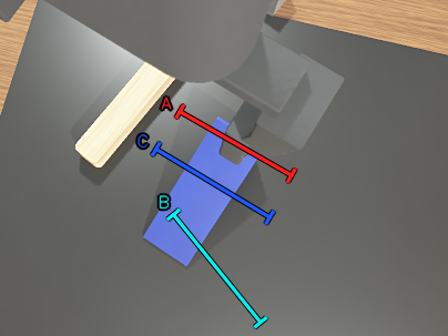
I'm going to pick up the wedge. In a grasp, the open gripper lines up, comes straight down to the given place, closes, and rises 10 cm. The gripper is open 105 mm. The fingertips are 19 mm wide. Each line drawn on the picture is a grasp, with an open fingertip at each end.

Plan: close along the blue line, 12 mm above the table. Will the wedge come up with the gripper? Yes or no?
Yes
